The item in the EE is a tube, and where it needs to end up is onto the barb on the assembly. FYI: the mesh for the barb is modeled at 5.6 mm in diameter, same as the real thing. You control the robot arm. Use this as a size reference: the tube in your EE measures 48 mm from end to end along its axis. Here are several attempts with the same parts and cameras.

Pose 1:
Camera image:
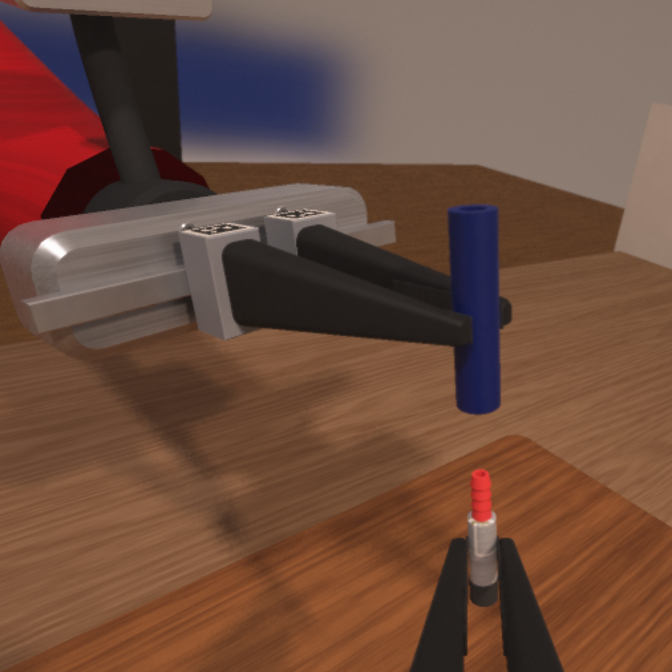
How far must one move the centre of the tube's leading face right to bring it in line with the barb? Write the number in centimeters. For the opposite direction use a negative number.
0.0
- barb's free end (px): [480, 474]
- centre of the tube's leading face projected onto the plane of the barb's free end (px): [480, 474]

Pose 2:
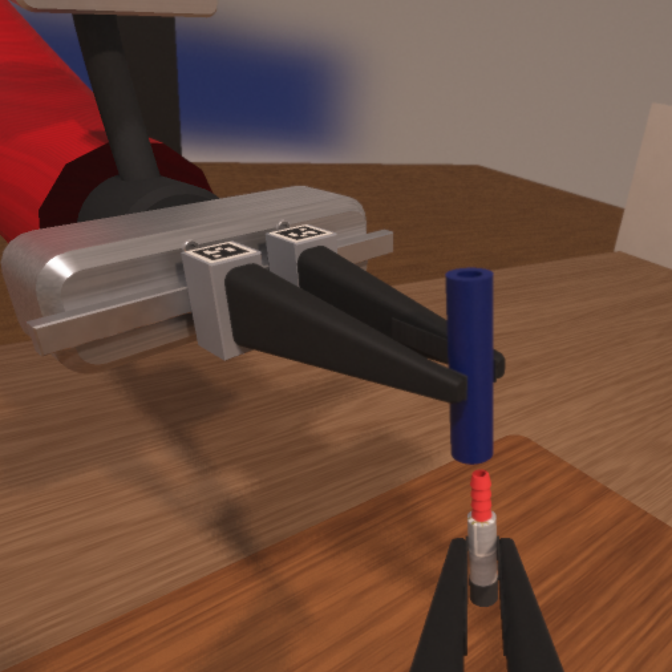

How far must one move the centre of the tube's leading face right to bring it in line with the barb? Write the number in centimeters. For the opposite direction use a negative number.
0.2
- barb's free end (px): [480, 474]
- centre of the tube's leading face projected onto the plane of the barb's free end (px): [472, 470]

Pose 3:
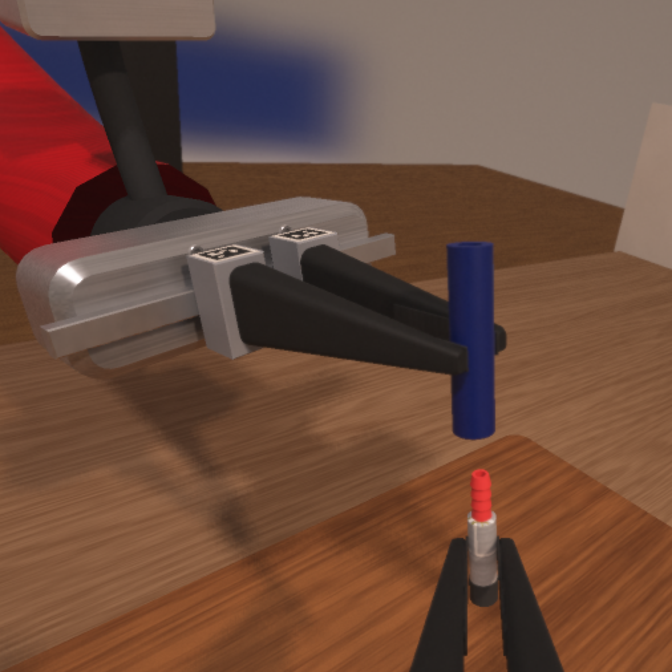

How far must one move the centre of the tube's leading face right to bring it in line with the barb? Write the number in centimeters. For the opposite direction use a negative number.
0.1
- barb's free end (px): [480, 474]
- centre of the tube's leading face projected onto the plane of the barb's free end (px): [475, 467]

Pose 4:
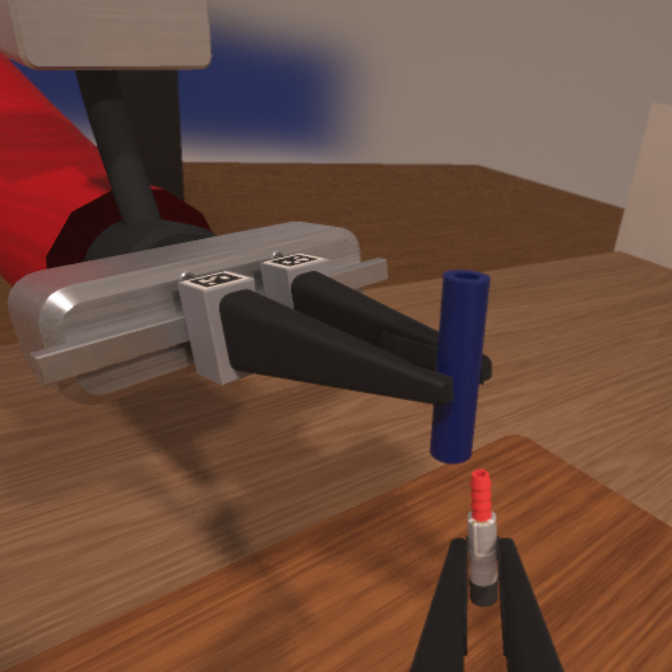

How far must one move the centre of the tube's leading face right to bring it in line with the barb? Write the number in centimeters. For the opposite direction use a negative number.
0.8
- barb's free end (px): [480, 474]
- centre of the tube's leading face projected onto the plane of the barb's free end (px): [451, 468]

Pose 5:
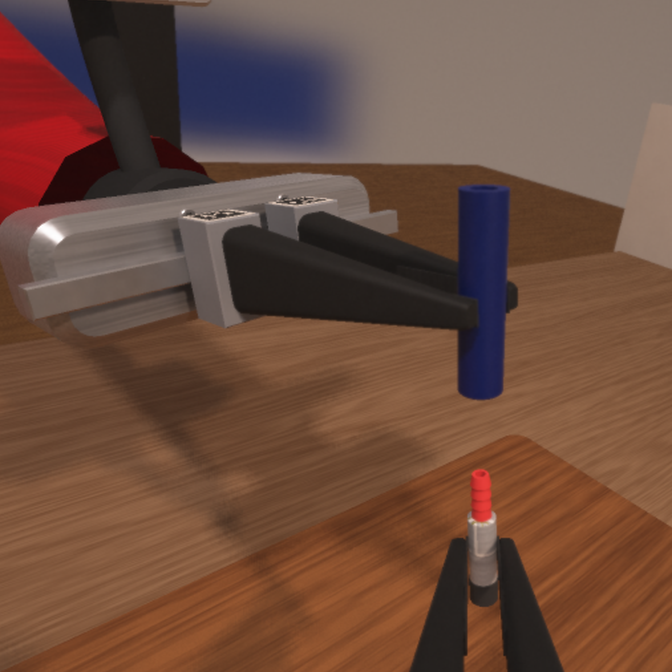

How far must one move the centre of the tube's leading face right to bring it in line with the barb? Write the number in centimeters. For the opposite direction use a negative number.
-0.1
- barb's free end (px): [480, 474]
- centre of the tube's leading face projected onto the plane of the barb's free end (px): [482, 476]

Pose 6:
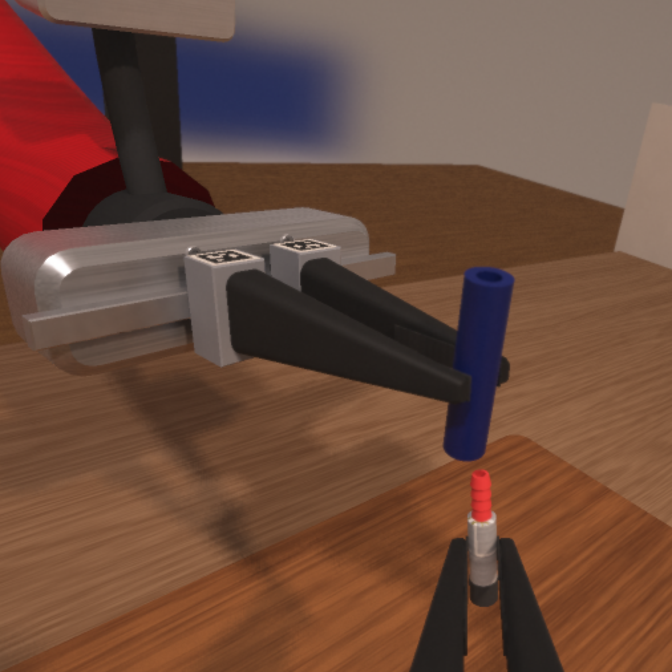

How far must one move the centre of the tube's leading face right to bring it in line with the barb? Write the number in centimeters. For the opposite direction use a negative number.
0.4
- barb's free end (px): [480, 474]
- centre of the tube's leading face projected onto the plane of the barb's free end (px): [465, 471]
